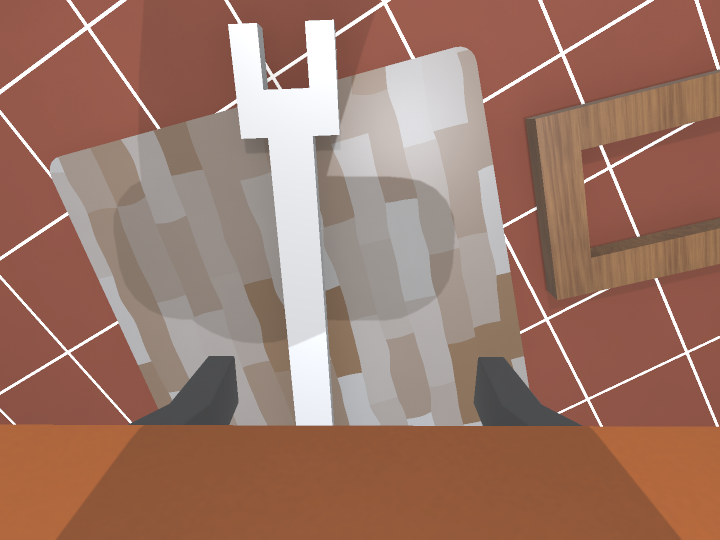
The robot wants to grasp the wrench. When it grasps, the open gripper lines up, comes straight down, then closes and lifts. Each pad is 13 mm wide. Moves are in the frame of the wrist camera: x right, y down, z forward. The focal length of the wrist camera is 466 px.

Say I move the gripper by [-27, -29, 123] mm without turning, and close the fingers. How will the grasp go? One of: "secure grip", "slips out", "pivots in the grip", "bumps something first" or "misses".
secure grip

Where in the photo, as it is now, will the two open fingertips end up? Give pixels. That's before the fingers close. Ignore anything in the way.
[248, 264] and [361, 264]

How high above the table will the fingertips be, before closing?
6 mm
